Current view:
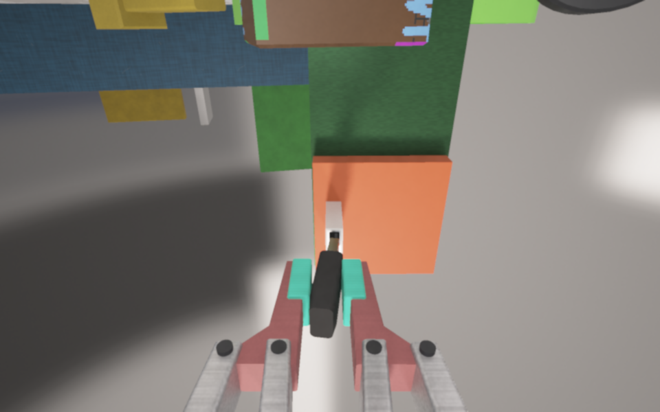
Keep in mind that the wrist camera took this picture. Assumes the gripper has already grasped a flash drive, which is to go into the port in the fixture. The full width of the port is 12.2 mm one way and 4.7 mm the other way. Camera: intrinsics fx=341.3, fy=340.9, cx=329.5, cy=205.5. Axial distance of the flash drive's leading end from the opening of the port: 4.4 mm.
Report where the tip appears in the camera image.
(334, 248)
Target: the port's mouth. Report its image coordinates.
(334, 243)
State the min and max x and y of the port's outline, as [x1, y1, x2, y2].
[329, 231, 339, 254]
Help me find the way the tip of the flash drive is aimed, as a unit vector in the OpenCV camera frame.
[0.12, -0.51, 0.85]
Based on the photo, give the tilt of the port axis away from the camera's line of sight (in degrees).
34 deg
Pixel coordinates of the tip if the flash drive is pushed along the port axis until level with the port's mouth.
(334, 243)
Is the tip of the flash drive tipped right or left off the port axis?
Right
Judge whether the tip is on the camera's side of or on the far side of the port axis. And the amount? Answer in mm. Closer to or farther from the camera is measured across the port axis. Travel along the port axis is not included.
0.0 mm
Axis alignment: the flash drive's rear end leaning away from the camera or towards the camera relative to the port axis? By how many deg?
Away, 3 deg
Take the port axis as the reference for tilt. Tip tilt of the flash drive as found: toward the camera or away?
As found, the tip is tilted 3° toward the camera.
